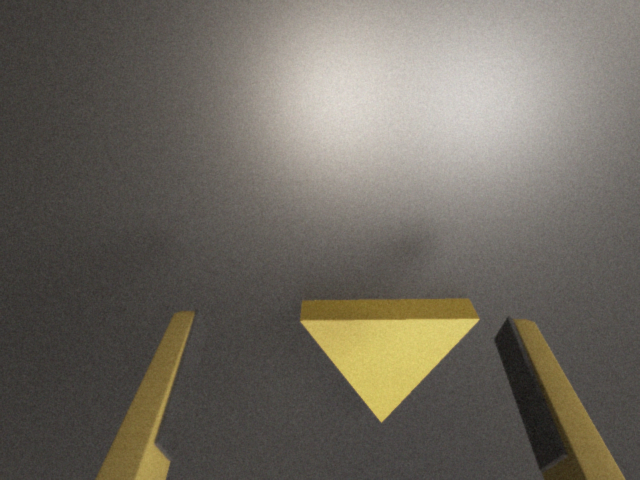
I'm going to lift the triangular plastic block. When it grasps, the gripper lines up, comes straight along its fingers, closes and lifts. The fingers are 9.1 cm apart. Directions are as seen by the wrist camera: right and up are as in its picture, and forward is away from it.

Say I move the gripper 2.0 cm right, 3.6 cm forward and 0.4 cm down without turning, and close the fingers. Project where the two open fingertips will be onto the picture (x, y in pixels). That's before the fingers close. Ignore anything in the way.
[280, 311] and [505, 316]

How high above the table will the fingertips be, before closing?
1.7 cm

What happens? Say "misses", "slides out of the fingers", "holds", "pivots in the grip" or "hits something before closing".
misses

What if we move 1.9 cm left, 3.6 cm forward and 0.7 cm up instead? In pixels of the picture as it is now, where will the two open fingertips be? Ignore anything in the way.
[185, 283] and [410, 288]

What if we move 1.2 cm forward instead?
[215, 313] and [482, 319]

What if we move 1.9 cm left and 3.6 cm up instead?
[141, 203] and [436, 209]

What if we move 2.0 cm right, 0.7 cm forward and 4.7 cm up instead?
[272, 171] and [552, 176]
